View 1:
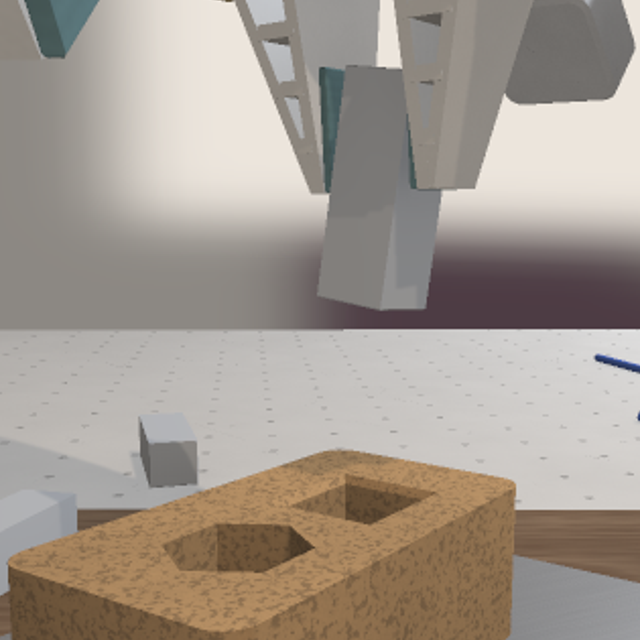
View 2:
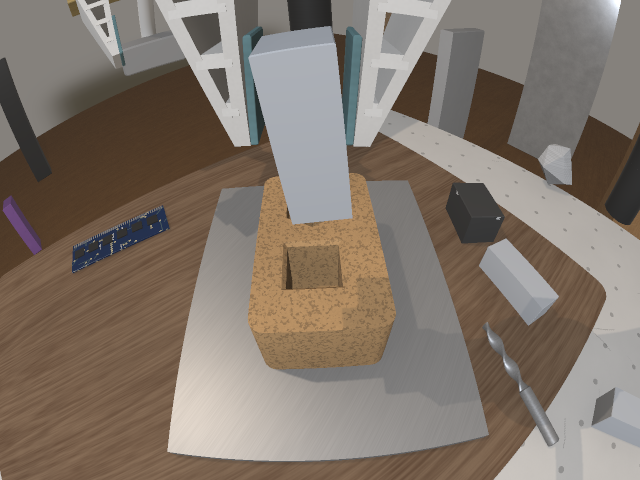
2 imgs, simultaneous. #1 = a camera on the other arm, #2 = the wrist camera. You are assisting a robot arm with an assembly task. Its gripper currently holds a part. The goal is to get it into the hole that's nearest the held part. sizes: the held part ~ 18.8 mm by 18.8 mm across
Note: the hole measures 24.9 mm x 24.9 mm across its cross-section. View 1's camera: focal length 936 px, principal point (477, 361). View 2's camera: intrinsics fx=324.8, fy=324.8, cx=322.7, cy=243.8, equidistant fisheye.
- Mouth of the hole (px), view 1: (355, 497)
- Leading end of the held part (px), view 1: (372, 303)
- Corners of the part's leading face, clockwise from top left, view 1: (317, 296), (364, 296), (425, 309), (380, 310)
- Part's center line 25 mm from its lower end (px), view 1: (385, 199)
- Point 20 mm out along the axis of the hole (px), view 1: (356, 414)
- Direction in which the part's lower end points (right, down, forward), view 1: [-0.15, 0.98, 0.16]
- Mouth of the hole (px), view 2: (313, 263)
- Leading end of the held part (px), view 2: (321, 201)
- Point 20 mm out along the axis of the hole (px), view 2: (311, 231)
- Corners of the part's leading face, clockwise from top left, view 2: (294, 186), (347, 180), (352, 219), (292, 225)
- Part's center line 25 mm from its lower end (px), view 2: (310, 137)
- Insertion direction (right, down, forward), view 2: [0.02, 0.69, 0.73]
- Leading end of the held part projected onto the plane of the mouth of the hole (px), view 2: (323, 283)
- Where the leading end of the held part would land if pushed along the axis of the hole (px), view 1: (370, 482)

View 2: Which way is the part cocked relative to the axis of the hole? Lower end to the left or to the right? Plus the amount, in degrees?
6° right

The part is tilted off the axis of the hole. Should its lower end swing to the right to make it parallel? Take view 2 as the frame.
No

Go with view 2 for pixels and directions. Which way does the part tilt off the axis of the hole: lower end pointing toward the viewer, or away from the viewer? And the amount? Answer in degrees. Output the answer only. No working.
3° away

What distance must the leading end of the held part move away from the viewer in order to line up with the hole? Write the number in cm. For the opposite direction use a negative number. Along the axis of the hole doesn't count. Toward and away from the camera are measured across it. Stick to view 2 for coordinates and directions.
+1.16

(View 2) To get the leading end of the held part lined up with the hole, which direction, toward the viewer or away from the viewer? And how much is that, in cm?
1.16 cm away

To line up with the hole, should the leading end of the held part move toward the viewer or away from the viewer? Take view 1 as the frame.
Toward

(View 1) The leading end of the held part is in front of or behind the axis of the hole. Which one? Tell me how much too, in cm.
1.18 cm behind

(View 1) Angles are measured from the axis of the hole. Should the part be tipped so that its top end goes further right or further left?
left
